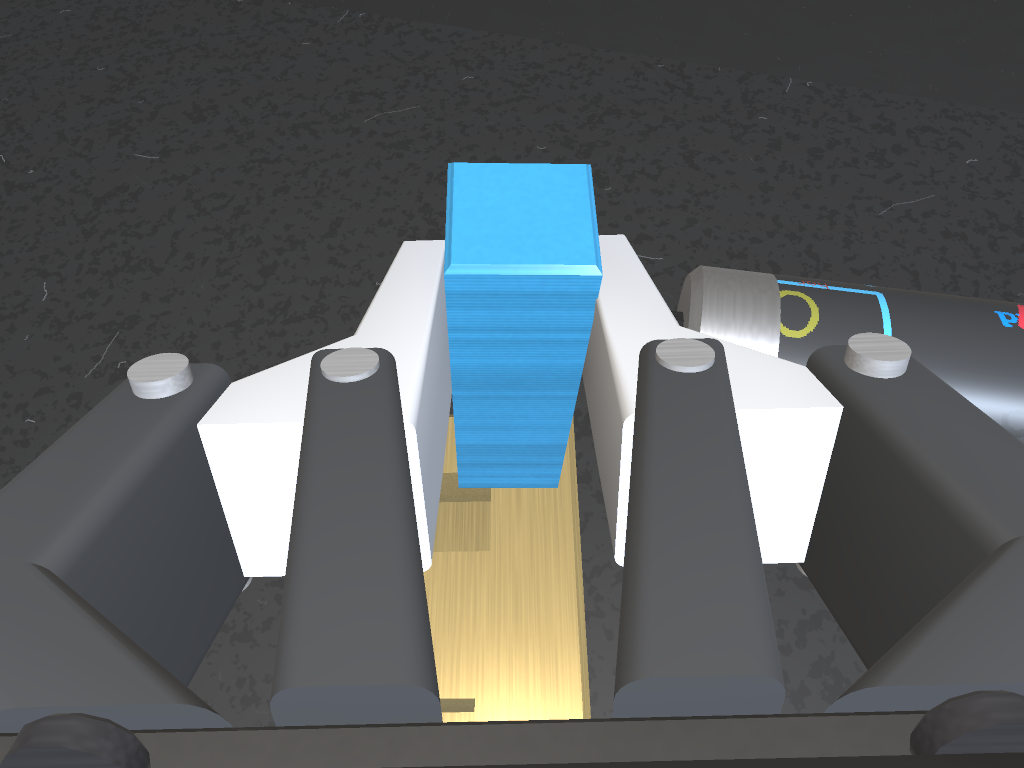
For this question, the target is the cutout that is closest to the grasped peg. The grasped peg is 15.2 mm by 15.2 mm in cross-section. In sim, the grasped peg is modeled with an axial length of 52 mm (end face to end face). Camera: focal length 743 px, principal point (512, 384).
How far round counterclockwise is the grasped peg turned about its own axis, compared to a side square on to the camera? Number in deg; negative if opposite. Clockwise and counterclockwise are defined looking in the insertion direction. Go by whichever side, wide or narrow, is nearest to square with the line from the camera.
4
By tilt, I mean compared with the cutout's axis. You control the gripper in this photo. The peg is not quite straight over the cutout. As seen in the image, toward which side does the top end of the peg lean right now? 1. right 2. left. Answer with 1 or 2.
1
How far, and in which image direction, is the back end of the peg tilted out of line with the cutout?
3° to the right
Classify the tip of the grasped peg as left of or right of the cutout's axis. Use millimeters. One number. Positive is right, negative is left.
11.8
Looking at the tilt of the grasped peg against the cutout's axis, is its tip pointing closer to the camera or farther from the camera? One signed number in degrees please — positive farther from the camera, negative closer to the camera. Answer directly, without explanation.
1
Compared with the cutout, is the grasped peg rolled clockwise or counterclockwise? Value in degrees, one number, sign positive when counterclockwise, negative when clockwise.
1
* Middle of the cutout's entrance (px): (448, 511)
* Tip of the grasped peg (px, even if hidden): (507, 445)
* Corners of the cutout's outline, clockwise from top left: (409, 473), (491, 472), (490, 551), (404, 552)
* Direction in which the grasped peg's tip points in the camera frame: [-0.03, 0.52, 0.85]
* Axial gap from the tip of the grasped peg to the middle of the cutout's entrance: 24.9 mm
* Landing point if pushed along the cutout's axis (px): (511, 506)
